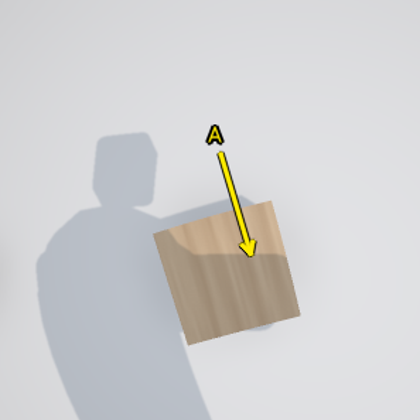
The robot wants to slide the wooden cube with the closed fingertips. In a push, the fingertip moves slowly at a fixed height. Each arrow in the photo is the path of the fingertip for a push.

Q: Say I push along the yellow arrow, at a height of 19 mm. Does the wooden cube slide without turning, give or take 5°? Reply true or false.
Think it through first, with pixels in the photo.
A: The push goes from (220, 153) to (250, 254).
In the photo, it goes mostly down.
The center of mass is at (228, 268).
The push's line passes right of the center of mass.
Pushing down, right of the center of mass, turns it clockwise.
Answer: false
